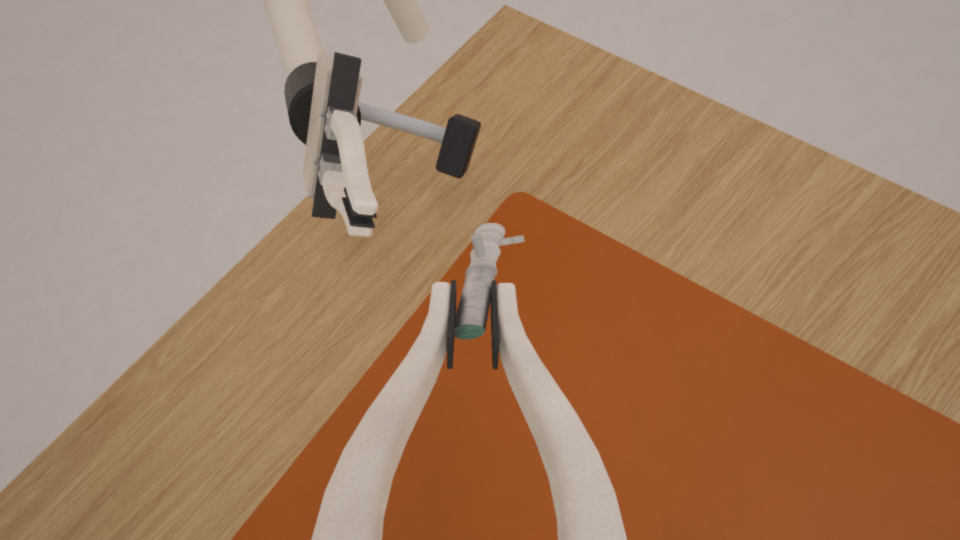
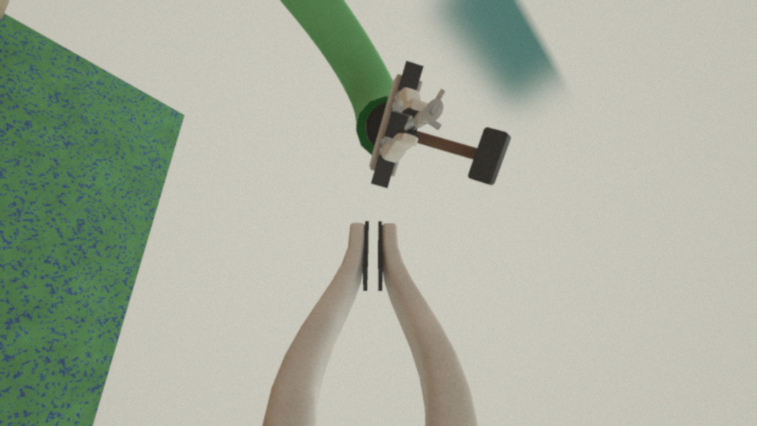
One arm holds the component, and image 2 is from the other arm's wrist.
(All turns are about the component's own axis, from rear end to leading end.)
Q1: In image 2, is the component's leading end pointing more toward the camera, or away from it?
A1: Toward
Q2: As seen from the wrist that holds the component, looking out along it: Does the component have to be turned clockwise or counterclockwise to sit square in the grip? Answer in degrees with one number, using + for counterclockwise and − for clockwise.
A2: -16
